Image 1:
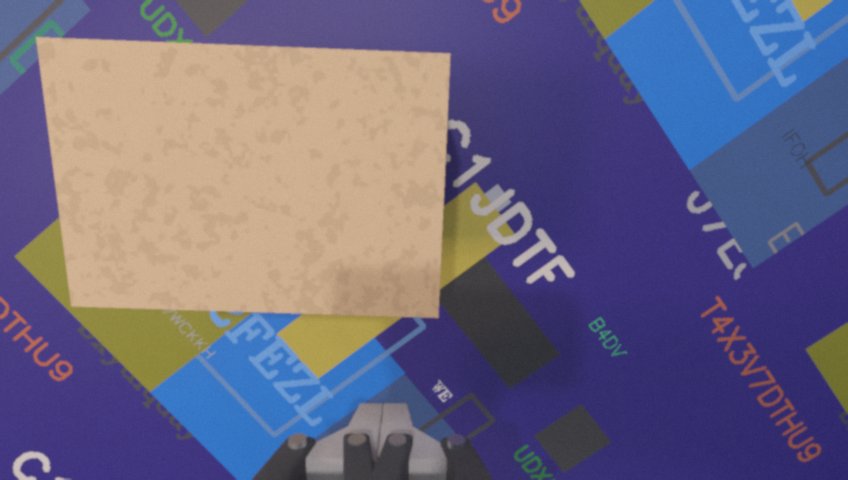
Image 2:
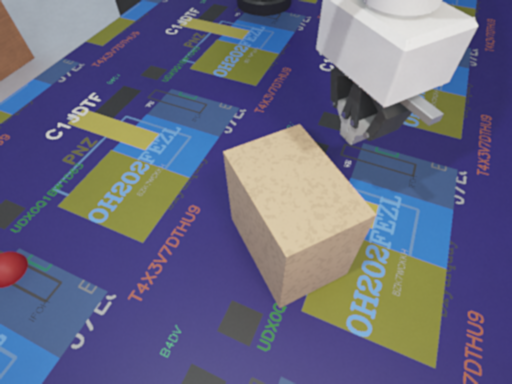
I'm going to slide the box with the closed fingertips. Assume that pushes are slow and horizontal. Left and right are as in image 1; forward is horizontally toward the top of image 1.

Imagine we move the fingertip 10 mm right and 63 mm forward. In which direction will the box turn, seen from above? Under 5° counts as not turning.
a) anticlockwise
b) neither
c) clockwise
a
